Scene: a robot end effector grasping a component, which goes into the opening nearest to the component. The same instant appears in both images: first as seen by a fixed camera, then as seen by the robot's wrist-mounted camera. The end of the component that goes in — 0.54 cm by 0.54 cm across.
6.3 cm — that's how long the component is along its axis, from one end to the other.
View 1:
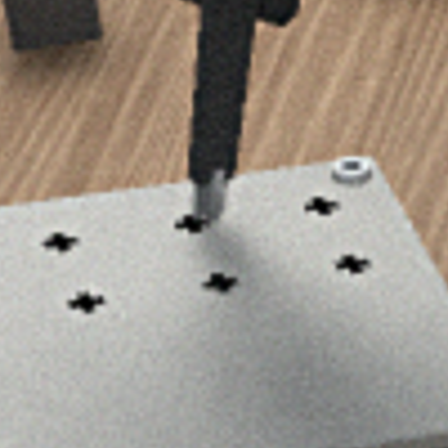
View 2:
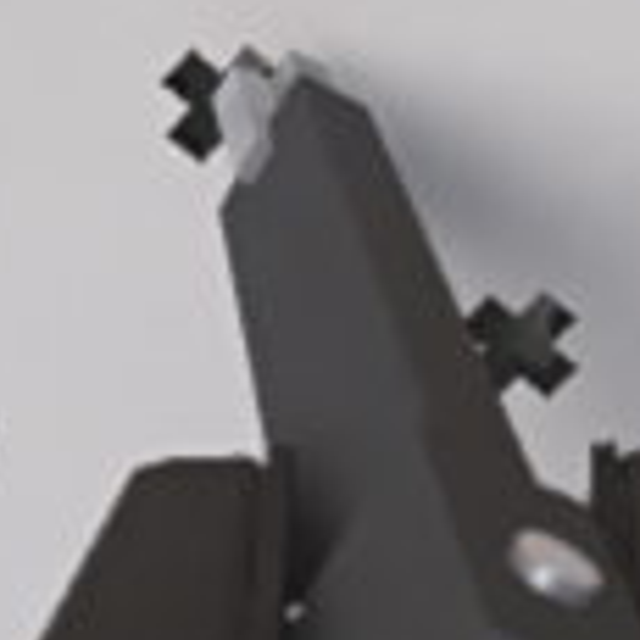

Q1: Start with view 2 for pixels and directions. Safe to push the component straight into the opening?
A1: No. Swing the component's rear end 5° left, pivoting on its leading end. Twist it 11° clockwise, as seen from its rear end. Move the component 2.3 mm left and 0.8 mm away from the camera. Then slide it straight in.
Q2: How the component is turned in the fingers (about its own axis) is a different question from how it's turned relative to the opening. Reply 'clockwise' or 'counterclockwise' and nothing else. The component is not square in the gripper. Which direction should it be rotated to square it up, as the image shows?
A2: counterclockwise
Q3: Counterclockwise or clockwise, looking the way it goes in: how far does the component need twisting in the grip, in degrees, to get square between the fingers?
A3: counterclockwise, 31 degrees
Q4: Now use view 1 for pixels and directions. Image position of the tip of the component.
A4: (207, 213)
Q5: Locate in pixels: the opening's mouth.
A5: (192, 224)
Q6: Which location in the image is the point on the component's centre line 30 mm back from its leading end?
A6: (223, 59)
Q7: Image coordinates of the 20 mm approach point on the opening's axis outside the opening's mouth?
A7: (192, 120)
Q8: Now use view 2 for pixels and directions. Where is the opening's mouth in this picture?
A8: (224, 105)
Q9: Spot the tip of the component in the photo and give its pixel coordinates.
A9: (276, 106)
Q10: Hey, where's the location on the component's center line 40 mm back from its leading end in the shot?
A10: (395, 482)
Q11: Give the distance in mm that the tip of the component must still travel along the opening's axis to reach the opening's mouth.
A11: 2.5 mm
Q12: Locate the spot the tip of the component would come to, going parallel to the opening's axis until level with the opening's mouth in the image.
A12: (275, 87)
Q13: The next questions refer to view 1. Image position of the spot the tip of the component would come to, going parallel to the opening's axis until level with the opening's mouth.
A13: (207, 226)
